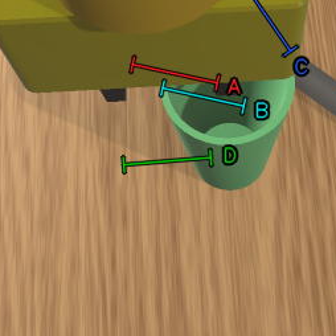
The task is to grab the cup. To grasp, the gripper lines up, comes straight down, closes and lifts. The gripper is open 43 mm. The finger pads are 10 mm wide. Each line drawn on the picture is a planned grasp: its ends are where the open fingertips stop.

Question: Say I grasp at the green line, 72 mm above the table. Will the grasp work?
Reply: No
